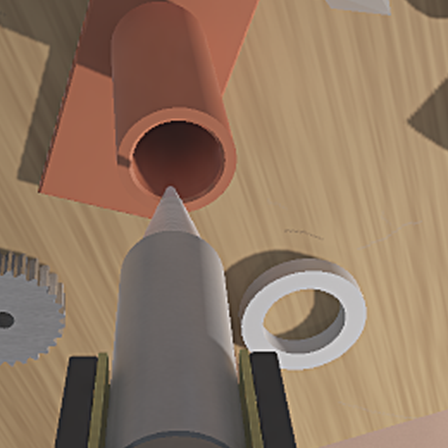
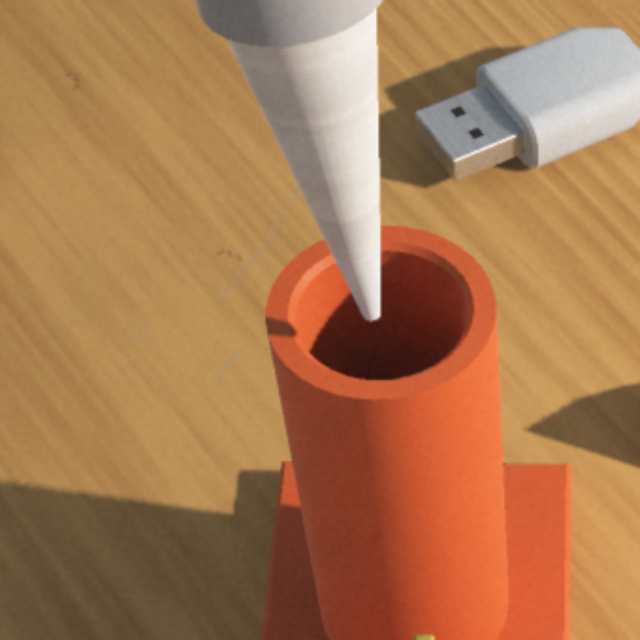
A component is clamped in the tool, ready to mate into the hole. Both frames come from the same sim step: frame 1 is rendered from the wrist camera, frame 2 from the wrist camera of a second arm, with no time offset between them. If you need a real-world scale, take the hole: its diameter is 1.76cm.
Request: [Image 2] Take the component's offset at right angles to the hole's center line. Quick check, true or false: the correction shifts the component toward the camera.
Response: False
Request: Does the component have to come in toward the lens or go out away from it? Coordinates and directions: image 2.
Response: out
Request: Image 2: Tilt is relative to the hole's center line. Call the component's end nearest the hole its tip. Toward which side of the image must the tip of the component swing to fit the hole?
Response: Left
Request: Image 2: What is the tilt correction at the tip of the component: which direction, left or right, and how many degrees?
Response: Left, 5°
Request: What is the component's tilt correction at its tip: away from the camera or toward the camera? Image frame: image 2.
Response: The tip needs 9° away from the camera.
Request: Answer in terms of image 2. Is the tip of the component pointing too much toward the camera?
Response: Yes
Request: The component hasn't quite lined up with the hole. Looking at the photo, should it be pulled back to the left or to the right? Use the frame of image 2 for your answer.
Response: It should be pulled back to the right.
